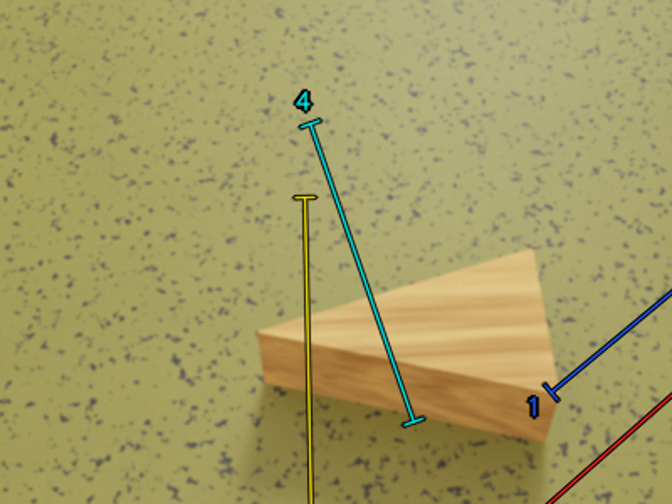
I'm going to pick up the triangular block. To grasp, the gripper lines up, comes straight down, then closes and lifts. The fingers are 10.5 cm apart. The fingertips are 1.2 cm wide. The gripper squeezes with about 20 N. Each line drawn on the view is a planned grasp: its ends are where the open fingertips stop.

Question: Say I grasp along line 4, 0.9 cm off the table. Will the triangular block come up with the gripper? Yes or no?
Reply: Yes
